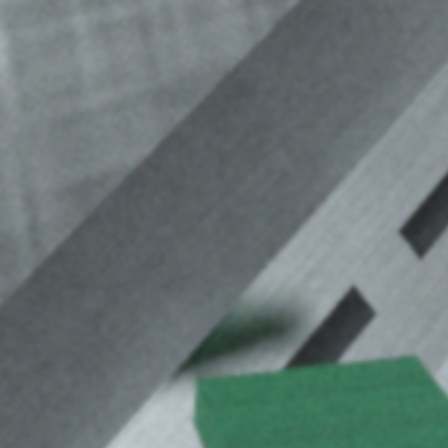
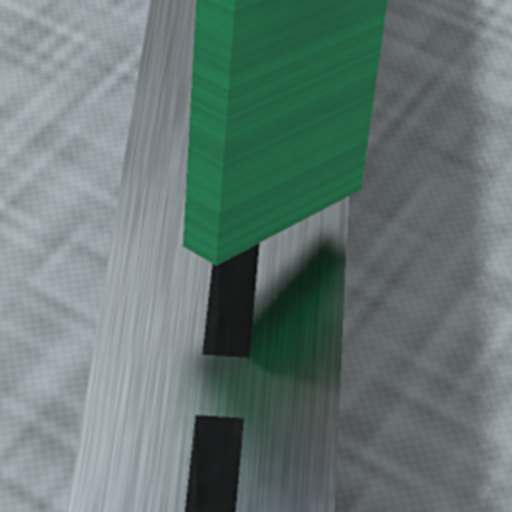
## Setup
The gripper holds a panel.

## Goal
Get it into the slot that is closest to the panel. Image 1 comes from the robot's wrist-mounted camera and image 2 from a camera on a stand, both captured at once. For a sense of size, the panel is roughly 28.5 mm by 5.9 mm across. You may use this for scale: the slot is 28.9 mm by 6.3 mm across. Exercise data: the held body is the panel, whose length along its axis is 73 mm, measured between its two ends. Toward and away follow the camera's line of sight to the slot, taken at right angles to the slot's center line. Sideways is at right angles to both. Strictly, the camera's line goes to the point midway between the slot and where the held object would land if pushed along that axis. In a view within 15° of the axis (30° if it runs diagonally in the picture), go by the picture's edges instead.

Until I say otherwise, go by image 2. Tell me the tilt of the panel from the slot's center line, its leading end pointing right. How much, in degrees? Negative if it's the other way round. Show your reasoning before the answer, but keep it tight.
Leading end at (274, 218)
20 mm back along its center line: (288, 78)
If it were straight, that would be at (281, 107)
The difference has a component of 6.9 px right
At about 8.22 px/mm, that's 6.9 / 8.22 = 0.8 mm
Its back end leans asin(0.8 / 20) = 2° that way, so its leading end points left
Answer: -2
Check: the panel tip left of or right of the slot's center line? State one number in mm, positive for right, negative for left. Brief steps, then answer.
Leading end at (274, 218), slot at (234, 271)
Gap along the axis ≈ 9.8 mm
Pushed straight in, it lands at (272, 266)
Its miss has a component of 37.6 px right
Scale that way ≈ 7.3 px/mm
Offset = 37.6 / 7.3 = 5.2 mm
Answer: +5.2
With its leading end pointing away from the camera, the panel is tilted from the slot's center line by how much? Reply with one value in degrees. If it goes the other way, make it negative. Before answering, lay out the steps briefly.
Leading end at (274, 218)
20 mm back along its center line: (288, 78)
If it were straight, that would be at (281, 107)
The difference has a component of 34.8 px farther from the camera
At about 5.81 px/mm, that's 34.8 / 5.81 = 6.0 mm
Its back end leans asin(6.0 / 20) = 17° that way, so its leading end points closer to the camera
Answer: -17
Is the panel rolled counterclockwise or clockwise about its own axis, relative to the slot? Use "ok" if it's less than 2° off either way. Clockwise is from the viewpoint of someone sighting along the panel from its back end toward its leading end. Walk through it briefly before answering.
Across its leading end, its midline runs from (258, 209) to (291, 227)
Matched to the slot, that would run from (252, 216) to (297, 220)
So it's rolled about 40° clockwise
Answer: clockwise
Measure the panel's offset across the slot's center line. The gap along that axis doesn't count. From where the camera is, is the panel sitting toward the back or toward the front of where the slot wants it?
back
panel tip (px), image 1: (307, 387)
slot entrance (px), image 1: (295, 382)
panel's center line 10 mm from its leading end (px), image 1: (331, 429)
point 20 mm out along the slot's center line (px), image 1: (382, 429)
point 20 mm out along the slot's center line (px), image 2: (236, 170)
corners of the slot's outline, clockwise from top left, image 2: (220, 191), (264, 194), (249, 358), (201, 354)
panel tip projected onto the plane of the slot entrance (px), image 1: (267, 366)
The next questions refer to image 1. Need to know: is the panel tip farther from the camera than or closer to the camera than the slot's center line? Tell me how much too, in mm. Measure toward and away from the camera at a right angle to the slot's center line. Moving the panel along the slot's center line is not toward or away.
closer, 5.3 mm
